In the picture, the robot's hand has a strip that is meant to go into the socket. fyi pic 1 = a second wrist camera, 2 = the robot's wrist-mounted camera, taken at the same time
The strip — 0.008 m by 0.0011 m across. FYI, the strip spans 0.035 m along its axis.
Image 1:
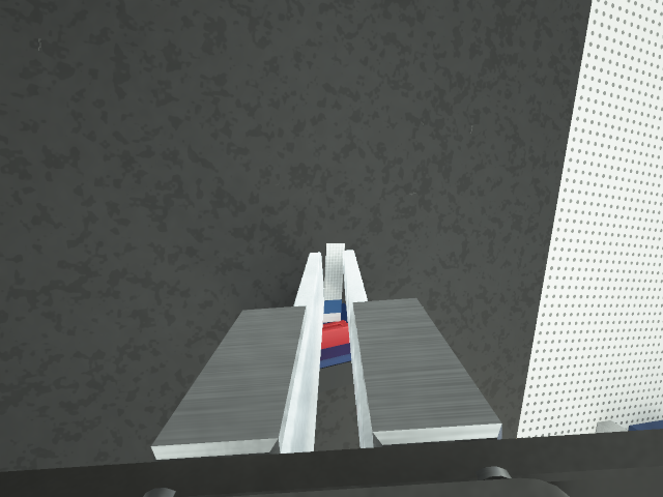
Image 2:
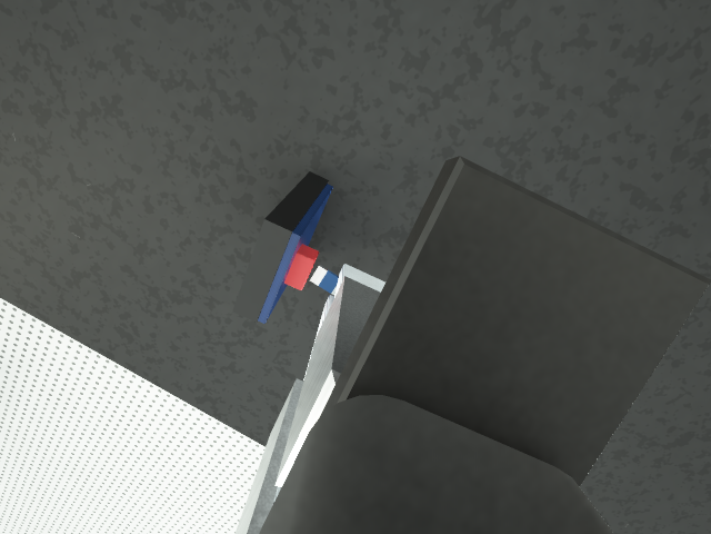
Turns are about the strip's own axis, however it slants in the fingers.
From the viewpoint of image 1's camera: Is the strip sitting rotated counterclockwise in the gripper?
Yes
